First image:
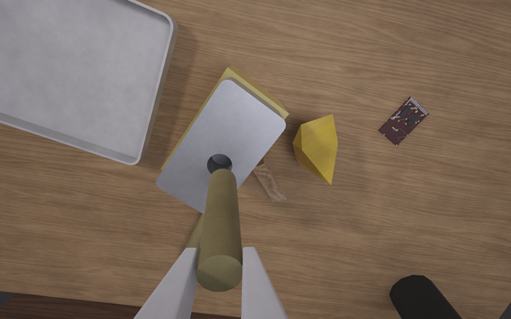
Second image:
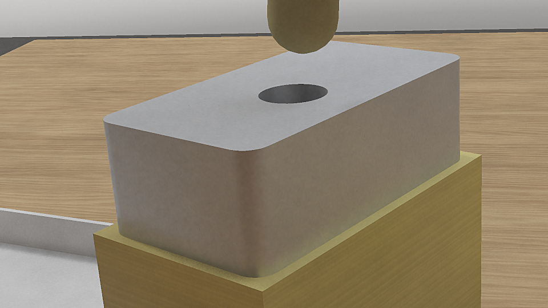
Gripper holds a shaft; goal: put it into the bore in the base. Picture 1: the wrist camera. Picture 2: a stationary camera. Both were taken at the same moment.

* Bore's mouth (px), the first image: (219, 165)
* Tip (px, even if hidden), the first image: (223, 176)
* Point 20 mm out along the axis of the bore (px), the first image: (216, 176)
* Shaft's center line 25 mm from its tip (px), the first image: (222, 192)
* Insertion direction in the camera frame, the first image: [-0.03, -0.36, 0.93]
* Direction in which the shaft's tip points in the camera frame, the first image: [-0.10, -0.36, 0.93]
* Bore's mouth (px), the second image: (293, 93)
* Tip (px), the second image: (302, 52)
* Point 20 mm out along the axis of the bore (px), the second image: (288, 22)
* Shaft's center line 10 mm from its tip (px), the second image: (303, 15)
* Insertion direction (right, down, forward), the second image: [0.07, 0.94, 0.33]
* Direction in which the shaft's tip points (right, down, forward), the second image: [0.00, 0.94, 0.34]
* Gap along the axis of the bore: 12.5 mm
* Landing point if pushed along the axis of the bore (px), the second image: (305, 96)
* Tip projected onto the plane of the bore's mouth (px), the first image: (224, 169)

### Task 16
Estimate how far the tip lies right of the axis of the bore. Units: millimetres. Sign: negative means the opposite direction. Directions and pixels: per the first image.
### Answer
4.3

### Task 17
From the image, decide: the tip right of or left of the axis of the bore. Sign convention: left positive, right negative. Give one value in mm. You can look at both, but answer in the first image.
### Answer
-4.3

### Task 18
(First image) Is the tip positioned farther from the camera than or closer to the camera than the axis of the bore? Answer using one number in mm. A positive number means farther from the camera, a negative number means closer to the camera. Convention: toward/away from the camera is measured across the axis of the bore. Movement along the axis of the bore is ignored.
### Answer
2.5

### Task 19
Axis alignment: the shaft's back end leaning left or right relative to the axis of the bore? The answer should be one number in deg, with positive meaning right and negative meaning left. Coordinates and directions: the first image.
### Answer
4.3

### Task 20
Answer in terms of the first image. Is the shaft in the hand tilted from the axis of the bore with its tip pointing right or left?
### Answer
Left
